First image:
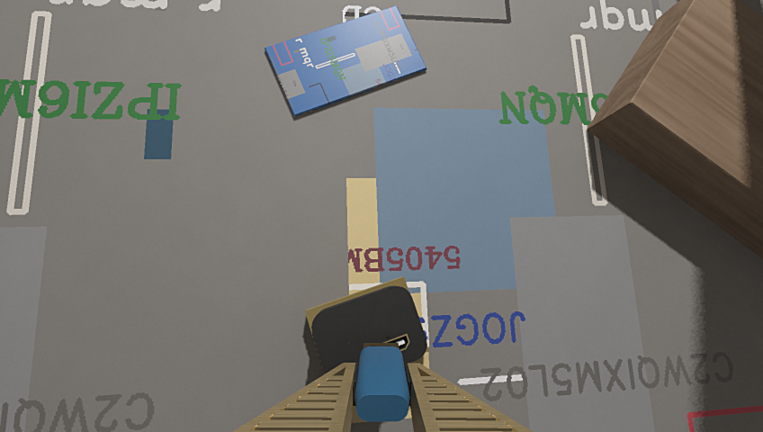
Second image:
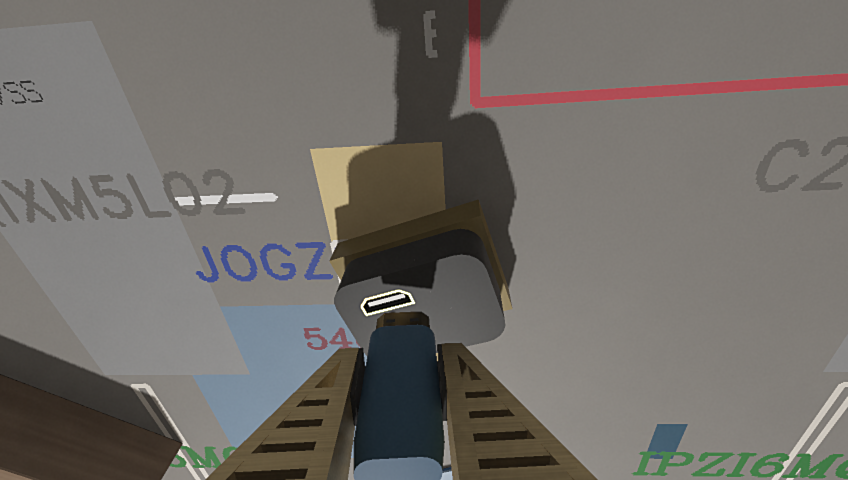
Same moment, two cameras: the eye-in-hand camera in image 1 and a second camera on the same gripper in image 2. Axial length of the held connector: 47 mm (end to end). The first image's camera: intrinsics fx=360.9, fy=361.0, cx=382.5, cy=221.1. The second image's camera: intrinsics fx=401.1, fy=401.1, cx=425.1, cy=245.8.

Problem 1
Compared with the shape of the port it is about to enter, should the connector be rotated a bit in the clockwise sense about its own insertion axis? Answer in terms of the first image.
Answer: No

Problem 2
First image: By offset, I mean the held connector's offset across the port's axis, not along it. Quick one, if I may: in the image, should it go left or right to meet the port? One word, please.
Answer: right

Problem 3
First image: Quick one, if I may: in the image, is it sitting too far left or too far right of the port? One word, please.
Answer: left

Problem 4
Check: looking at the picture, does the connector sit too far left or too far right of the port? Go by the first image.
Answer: Too far left

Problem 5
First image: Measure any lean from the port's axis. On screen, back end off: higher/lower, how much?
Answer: Lower, 9.7°

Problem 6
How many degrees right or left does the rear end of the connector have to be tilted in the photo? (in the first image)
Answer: 5.5° right.

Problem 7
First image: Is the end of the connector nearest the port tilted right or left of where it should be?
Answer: right
